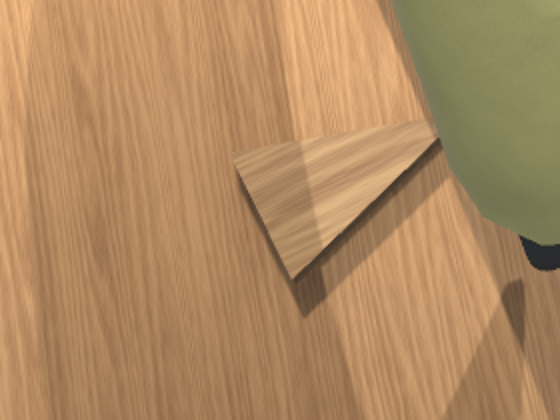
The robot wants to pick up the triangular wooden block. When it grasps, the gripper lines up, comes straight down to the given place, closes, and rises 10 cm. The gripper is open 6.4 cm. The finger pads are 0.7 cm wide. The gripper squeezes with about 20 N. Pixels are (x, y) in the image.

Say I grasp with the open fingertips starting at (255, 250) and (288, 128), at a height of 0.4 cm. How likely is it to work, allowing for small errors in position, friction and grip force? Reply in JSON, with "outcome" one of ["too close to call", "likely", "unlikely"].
{"outcome": "too close to call"}
